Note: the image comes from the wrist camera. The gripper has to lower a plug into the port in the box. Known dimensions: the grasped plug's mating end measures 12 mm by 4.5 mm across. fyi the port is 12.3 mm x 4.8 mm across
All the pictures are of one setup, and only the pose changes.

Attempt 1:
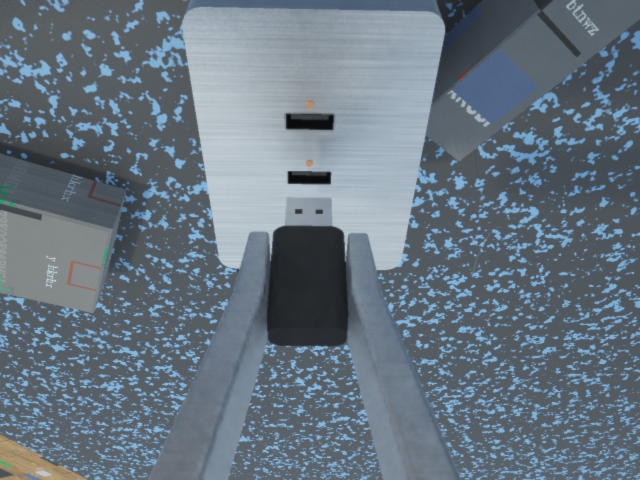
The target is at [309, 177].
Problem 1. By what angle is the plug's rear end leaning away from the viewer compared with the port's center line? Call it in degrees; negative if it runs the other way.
0
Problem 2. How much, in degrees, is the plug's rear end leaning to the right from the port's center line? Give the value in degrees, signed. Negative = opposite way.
0
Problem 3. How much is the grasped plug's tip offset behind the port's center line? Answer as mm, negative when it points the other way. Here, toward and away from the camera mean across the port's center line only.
0
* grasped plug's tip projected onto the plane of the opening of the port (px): [309, 177]
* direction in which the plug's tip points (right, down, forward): [-0.01, -0.72, 0.69]

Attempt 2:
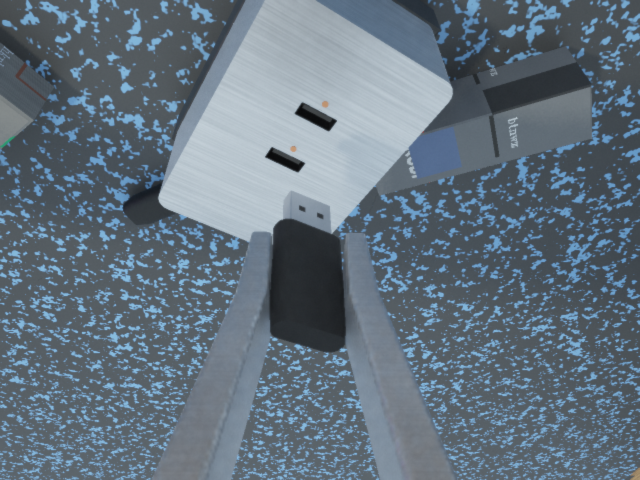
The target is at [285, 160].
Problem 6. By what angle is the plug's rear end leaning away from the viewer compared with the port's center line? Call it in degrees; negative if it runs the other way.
+1
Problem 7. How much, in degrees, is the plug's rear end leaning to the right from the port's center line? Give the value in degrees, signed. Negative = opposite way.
+1
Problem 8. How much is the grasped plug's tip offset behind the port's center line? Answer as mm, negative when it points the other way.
-9
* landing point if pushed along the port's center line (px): [307, 137]
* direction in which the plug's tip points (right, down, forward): [-0.02, -0.72, 0.69]

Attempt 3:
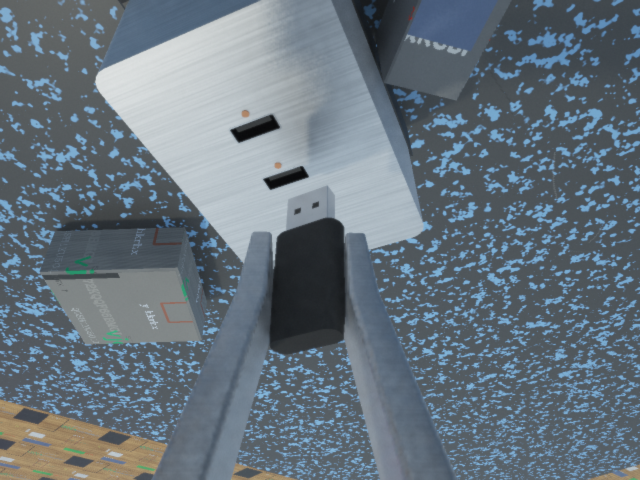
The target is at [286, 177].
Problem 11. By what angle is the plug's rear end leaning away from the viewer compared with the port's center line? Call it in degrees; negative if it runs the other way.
+3
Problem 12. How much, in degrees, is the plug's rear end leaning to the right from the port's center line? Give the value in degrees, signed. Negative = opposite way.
-2
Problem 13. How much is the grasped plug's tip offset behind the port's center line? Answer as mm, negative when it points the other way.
-2
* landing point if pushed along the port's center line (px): [310, 171]
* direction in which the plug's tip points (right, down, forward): [0.02, -0.79, 0.62]
